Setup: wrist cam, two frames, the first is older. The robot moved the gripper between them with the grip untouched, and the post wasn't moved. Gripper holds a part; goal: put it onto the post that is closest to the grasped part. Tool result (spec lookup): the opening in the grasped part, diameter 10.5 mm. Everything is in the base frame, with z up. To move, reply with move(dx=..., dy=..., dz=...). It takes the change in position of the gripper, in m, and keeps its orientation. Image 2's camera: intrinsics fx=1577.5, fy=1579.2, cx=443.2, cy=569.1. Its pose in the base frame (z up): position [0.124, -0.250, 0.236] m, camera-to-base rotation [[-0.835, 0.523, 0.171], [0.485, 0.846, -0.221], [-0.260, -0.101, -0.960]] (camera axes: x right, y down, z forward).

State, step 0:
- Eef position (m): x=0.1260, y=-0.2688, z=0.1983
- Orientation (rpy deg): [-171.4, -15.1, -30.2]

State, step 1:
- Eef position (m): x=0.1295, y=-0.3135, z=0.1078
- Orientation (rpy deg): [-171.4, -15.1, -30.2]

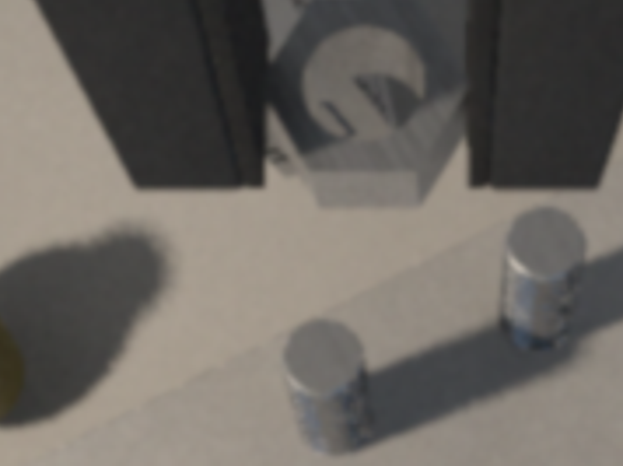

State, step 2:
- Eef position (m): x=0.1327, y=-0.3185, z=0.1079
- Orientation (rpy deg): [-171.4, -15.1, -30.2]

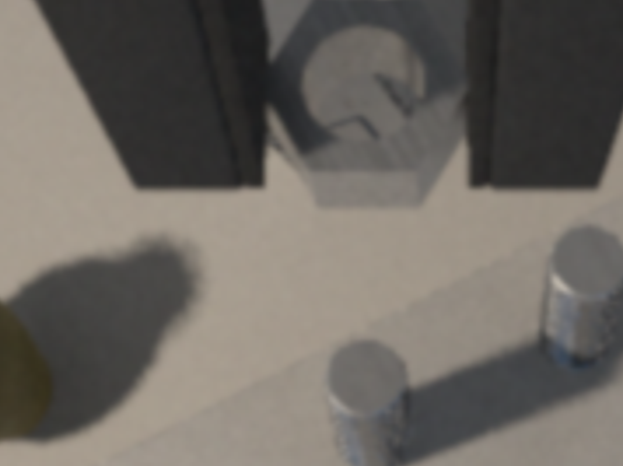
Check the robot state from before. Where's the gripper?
x=0.1327, y=-0.3185, z=0.1079
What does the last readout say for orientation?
[-171.4, -15.1, -30.2]
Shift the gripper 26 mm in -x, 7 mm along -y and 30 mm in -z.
move(dx=-0.0260, dy=-0.0070, dz=-0.0300)
